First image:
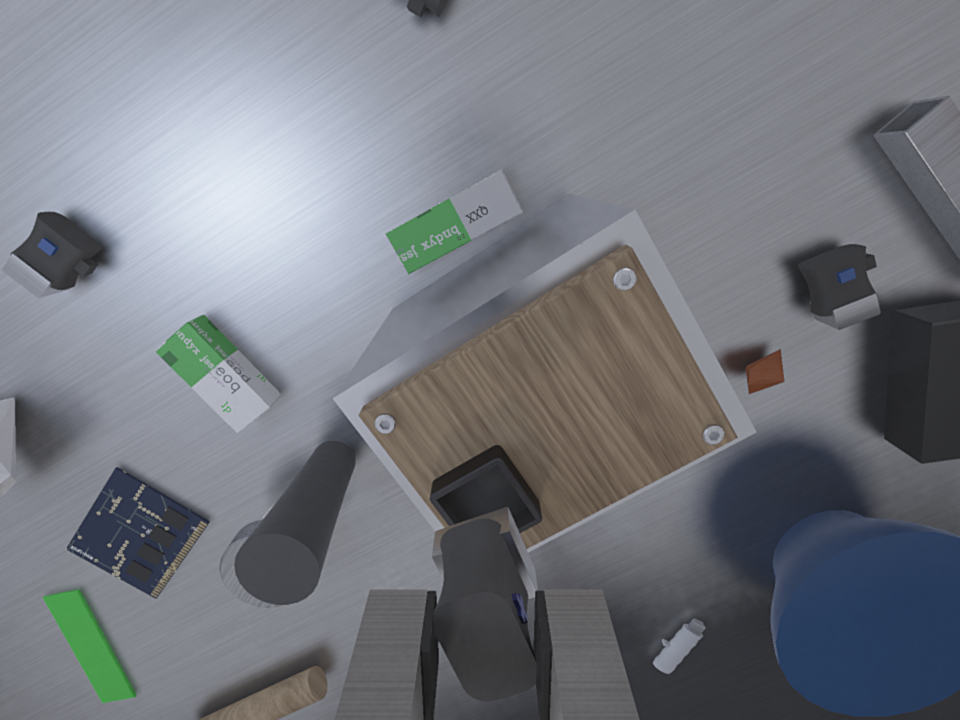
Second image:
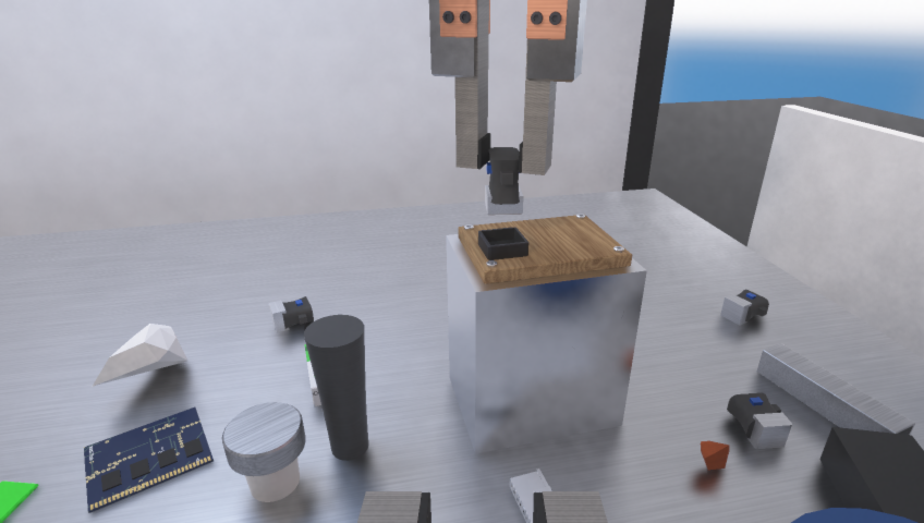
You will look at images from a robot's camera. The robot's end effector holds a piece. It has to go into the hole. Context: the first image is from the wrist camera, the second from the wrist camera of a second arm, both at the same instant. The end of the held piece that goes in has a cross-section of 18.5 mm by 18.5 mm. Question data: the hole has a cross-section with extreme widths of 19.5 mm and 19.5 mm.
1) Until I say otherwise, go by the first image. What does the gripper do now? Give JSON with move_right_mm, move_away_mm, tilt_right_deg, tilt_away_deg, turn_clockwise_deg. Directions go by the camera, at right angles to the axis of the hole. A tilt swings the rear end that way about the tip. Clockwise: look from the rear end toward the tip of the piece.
{"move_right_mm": 0.3, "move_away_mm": 0.0, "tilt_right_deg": 0, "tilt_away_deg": 0, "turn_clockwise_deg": -11}
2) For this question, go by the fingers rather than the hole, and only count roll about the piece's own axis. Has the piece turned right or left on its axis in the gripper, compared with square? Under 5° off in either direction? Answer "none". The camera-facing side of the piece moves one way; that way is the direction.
left
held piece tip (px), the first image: (485, 547)
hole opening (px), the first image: (486, 509)
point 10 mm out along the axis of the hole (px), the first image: (486, 532)
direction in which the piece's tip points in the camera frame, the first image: [0.01, -0.30, 0.95]
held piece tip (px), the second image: (503, 208)
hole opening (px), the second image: (502, 236)
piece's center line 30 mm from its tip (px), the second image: (504, 153)
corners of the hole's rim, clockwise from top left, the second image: (481, 231), (514, 227), (525, 241), (490, 245)
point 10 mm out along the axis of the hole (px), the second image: (503, 219)
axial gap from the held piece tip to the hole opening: 16.1 mm
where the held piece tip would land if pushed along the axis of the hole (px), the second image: (502, 236)
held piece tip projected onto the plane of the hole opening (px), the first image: (485, 509)
